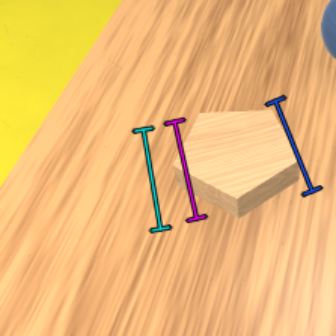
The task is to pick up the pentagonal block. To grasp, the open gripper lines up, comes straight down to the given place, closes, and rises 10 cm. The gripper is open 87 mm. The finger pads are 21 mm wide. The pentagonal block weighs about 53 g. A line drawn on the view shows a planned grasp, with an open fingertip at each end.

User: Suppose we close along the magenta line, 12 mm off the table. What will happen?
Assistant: It slips out as the fingers close.
